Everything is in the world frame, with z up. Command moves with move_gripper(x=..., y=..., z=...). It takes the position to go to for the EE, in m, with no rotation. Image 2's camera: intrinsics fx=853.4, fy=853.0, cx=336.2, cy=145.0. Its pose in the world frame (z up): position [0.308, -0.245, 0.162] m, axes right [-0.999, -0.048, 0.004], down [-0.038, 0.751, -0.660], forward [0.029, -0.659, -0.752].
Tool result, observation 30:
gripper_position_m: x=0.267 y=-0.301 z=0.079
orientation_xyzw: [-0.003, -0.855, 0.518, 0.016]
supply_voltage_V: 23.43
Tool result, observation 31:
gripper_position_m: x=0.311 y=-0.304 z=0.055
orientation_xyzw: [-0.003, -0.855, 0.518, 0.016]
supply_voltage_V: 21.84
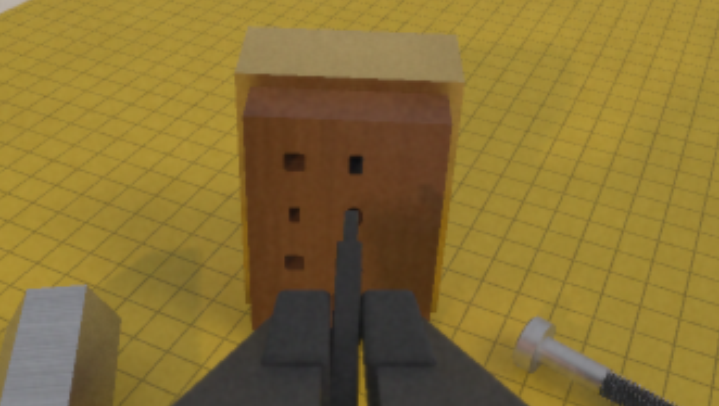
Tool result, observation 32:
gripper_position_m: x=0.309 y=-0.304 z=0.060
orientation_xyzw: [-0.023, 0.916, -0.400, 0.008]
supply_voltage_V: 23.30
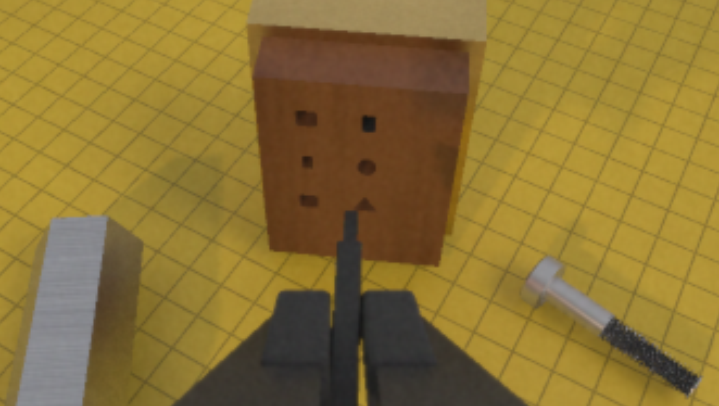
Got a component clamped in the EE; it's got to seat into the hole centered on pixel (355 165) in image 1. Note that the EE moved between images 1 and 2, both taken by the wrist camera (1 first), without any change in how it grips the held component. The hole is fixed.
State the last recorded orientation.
[-0.023, 0.916, -0.400, 0.008]

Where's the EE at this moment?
x=0.309 y=-0.304 z=0.060

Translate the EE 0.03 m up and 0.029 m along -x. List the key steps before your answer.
Now at x=0.309 y=-0.304 z=0.060
Move by x=-0.029 y=0.000 z=0.030
x: 0.309 - 0.029 = 0.280
y: -0.304 + 0.000 = -0.304
z: 0.060 + 0.030 = 0.090
Answer: move_gripper(x=0.280, y=-0.304, z=0.090)
